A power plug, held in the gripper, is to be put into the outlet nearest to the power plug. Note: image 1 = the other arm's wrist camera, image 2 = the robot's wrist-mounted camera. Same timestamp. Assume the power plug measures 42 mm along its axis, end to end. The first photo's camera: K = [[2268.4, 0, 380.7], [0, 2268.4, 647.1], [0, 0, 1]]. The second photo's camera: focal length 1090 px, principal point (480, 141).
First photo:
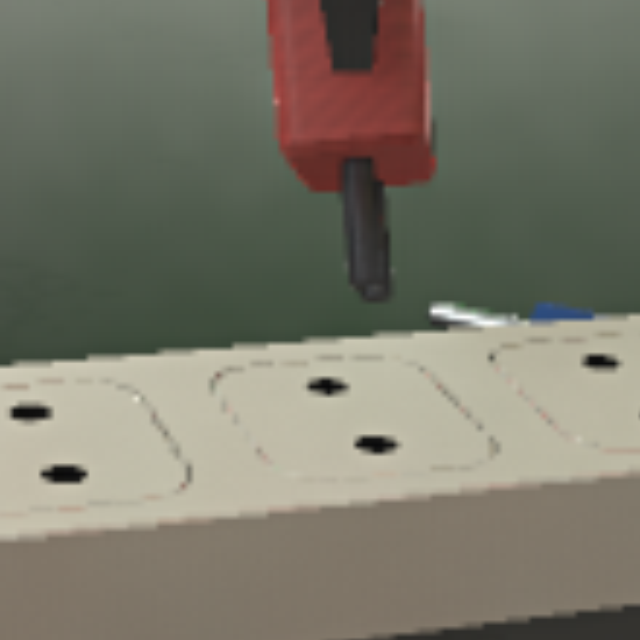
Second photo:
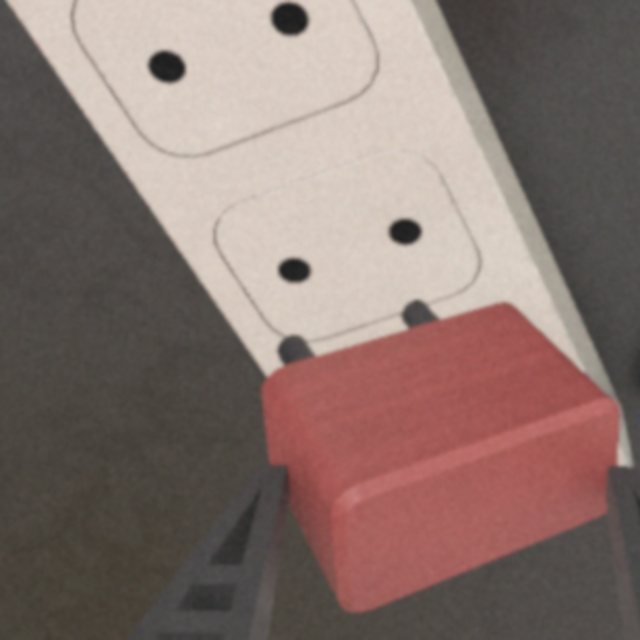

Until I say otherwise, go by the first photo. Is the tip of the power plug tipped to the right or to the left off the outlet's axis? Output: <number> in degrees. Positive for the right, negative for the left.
8
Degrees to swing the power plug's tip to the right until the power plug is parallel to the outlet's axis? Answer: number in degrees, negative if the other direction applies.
-8
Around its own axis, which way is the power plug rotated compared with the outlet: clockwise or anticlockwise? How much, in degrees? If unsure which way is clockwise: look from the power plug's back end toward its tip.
Clockwise, 23°
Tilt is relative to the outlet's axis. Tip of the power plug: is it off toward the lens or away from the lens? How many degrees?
Toward the lens, 25°
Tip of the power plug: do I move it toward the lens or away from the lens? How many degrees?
Away from the lens, 25°
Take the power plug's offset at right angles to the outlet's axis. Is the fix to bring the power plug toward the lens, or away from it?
Toward the lens, 1.3 mm.
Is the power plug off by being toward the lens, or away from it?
Away from the lens, 1.3 mm.
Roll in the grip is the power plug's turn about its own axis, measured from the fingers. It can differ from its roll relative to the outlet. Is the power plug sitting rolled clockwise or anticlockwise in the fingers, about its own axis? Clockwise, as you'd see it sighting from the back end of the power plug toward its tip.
Anticlockwise
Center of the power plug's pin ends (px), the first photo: (372, 294)
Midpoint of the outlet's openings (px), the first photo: (351, 414)
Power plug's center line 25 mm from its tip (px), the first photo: (355, 92)
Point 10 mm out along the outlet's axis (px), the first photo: (354, 341)
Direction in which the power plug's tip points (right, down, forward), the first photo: [0.08, 0.99, 0.06]
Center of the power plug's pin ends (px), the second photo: (353, 328)
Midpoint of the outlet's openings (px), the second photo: (349, 251)
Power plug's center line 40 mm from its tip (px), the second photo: (481, 496)
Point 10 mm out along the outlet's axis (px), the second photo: (345, 292)
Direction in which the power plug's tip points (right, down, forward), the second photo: [-0.46, -0.34, 0.82]
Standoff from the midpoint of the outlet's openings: 15.7 mm
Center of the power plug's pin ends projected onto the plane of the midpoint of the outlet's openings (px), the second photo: (358, 260)
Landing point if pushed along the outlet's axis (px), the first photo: (365, 411)
